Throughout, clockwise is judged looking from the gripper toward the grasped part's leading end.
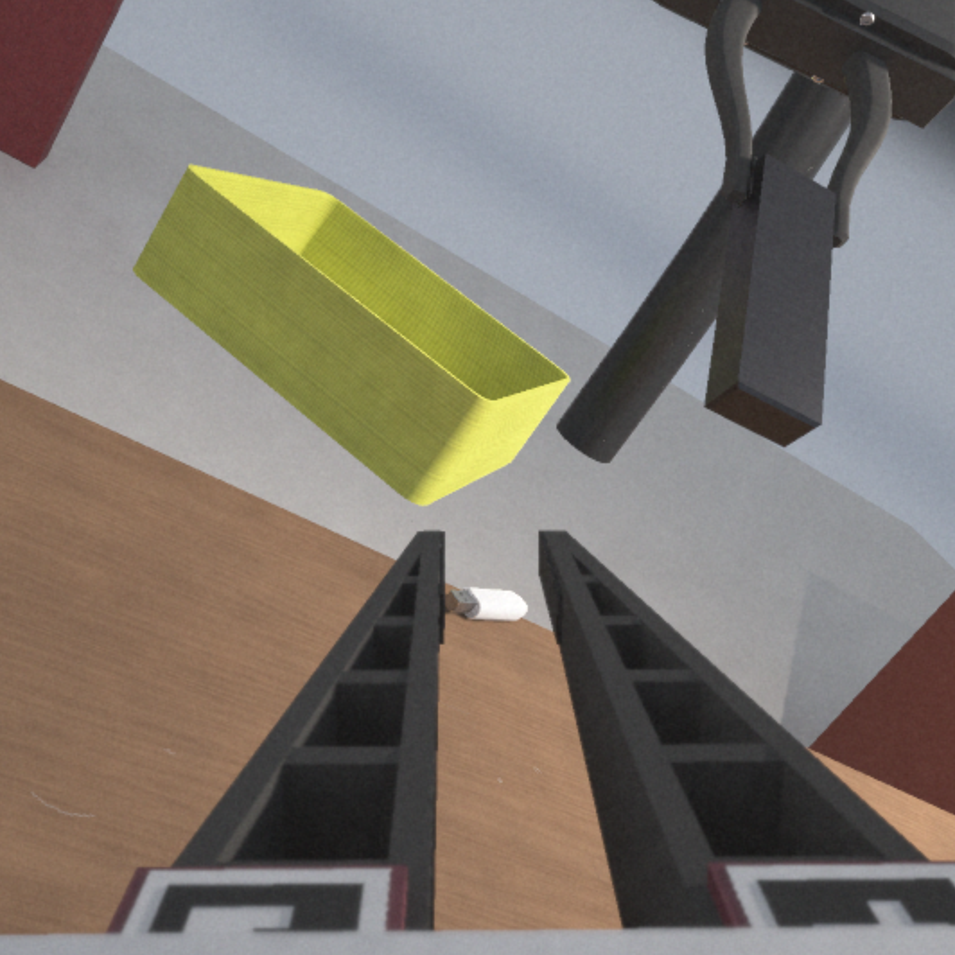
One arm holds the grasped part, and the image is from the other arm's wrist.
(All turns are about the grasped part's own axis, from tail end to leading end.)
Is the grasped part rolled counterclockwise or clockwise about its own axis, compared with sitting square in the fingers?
counterclockwise
